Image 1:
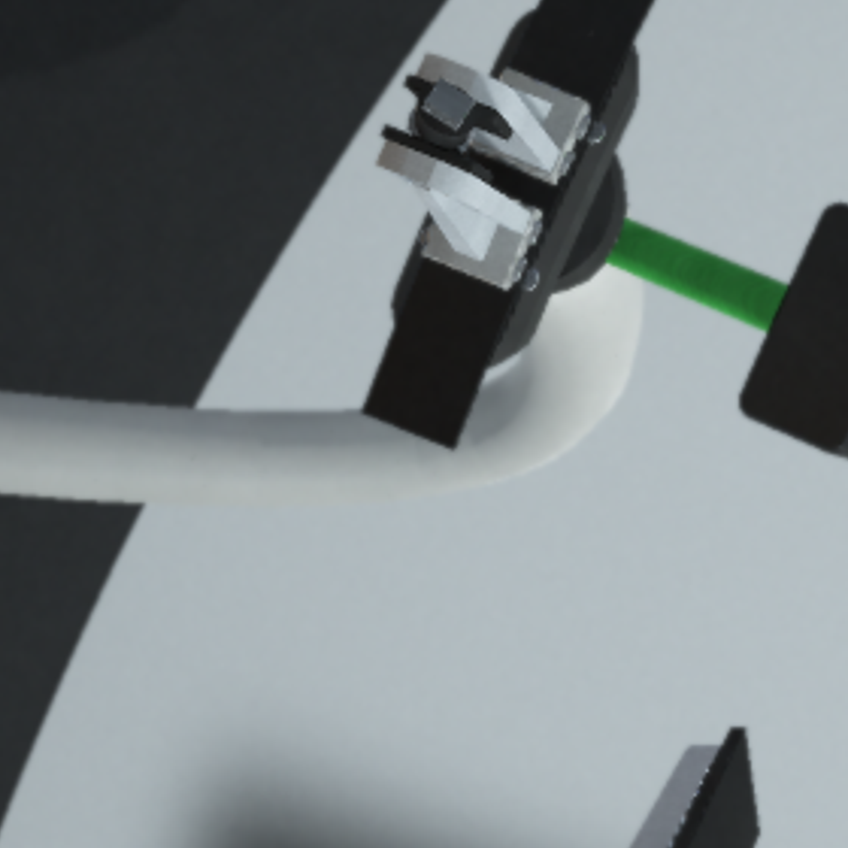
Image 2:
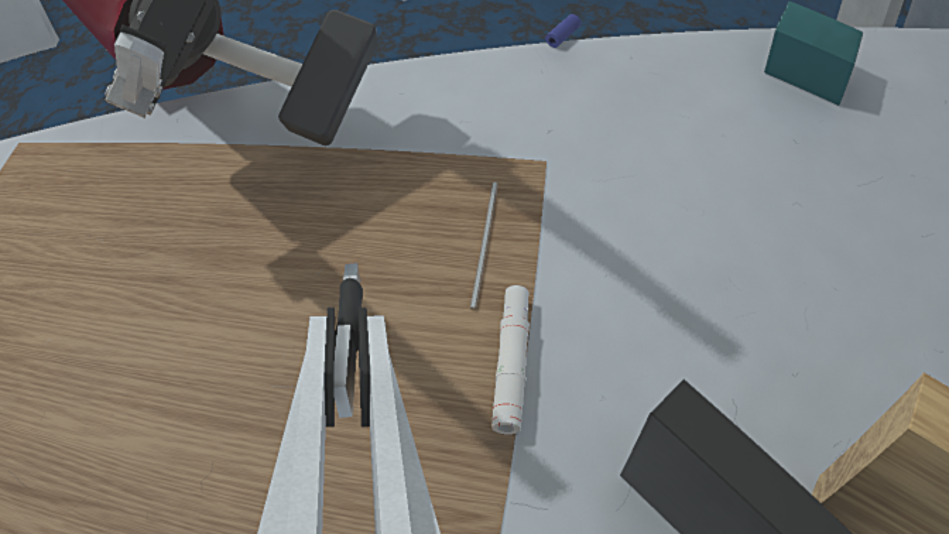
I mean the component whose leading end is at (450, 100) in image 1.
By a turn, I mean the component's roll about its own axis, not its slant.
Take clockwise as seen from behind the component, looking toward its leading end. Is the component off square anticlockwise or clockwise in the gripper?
Anticlockwise

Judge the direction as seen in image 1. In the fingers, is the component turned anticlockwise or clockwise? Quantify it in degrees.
Clockwise, 9.3°
